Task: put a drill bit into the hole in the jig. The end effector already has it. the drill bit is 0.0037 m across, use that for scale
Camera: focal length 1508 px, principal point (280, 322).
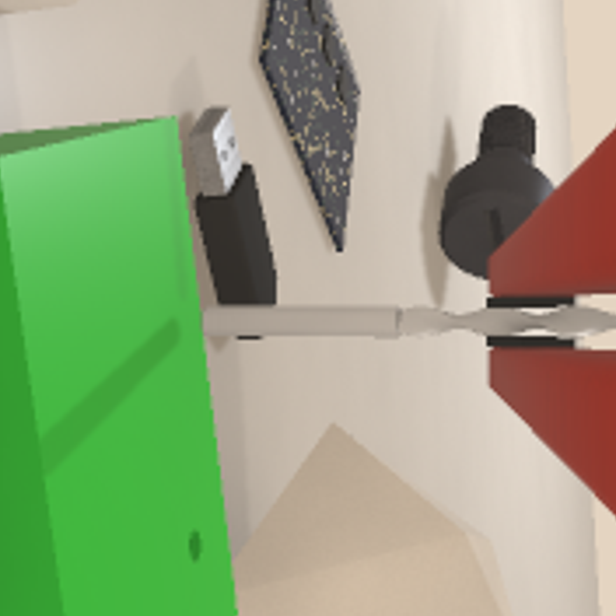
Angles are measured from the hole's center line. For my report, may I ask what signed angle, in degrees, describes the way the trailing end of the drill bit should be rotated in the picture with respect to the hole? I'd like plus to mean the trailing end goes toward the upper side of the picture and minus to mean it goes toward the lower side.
+3°
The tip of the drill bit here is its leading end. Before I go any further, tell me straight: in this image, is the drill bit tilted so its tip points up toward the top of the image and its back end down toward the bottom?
Yes
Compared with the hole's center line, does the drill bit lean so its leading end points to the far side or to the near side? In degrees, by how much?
1° to the near side
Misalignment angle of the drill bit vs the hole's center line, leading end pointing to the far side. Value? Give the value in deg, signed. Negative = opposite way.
-1
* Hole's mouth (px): (195, 545)
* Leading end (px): (204, 321)
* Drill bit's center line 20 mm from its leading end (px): (361, 321)
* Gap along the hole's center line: 0.0025 m
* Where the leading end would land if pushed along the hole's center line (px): (185, 322)
